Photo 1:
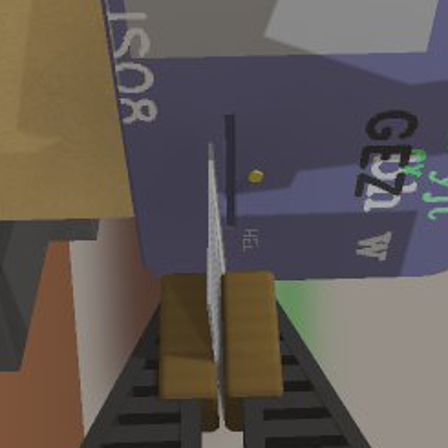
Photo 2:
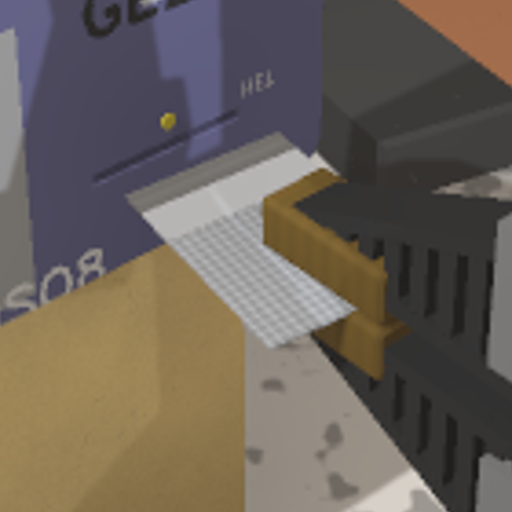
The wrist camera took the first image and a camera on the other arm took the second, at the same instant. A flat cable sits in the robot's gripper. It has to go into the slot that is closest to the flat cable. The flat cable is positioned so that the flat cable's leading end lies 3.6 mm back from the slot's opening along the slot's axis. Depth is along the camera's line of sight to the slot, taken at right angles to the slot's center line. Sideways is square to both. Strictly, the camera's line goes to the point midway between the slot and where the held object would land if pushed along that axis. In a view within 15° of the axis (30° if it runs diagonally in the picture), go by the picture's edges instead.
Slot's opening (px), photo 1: [230, 176]
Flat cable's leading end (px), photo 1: [217, 206]
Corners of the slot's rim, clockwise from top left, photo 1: [225, 116], [234, 116], [234, 227], [226, 227]
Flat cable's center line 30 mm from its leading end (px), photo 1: [217, 363]
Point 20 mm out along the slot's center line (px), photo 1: [235, 285]
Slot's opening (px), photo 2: [168, 146]
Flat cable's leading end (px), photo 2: [203, 164]
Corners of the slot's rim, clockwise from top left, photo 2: [94, 176], [238, 109], [238, 117], [95, 184]
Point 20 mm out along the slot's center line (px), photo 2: [281, 221]
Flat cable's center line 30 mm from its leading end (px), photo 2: [352, 306]
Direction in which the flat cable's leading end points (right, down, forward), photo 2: [-0.43, -0.41, 0.80]
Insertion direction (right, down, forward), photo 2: [-0.56, -0.34, 0.75]
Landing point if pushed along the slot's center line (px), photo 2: [183, 152]
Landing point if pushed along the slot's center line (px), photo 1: [217, 188]
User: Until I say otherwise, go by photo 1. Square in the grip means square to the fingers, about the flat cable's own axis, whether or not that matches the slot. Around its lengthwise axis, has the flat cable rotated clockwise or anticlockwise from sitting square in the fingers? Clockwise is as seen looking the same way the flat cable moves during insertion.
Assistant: Anticlockwise
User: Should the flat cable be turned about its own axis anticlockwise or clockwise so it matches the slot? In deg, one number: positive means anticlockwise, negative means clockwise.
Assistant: -4
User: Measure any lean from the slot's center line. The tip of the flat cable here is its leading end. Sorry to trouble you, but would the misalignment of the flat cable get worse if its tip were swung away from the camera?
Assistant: Yes
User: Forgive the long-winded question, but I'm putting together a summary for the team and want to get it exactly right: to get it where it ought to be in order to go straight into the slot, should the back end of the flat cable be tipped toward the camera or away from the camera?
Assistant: Away
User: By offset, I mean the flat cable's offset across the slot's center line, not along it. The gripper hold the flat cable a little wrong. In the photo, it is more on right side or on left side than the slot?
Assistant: Left side
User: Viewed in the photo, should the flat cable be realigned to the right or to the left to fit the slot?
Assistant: Right
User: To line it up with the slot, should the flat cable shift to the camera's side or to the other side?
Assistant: the camera's side
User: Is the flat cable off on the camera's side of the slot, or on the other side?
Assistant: the other side
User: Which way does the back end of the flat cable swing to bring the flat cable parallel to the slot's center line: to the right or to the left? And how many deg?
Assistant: Right, 1 degree
